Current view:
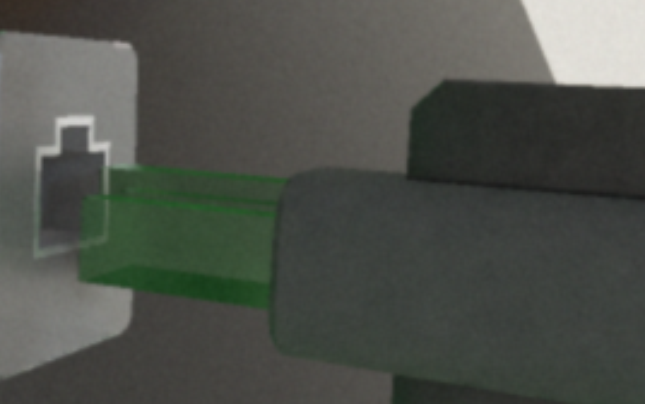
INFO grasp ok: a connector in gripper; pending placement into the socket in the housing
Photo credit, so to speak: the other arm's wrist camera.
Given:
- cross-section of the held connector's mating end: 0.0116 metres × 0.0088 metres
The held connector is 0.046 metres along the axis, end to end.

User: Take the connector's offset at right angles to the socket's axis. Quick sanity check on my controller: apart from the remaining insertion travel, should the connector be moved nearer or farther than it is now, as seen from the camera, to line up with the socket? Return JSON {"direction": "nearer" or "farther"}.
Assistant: {"direction": "nearer"}

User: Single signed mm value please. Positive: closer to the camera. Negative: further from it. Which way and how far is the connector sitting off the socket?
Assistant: -3.9

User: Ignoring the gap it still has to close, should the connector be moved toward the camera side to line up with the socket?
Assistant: Yes

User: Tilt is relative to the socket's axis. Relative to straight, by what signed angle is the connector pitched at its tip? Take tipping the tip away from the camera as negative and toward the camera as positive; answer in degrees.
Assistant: +2°

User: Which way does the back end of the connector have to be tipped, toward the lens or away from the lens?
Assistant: Toward the lens

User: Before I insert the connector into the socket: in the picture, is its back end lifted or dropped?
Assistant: Dropped

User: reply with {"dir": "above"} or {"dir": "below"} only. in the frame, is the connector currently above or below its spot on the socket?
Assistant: {"dir": "below"}

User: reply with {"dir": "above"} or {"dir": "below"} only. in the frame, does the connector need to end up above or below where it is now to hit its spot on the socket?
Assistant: {"dir": "above"}

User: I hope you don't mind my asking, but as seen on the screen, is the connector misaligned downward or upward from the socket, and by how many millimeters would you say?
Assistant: Downward, 2.6 mm
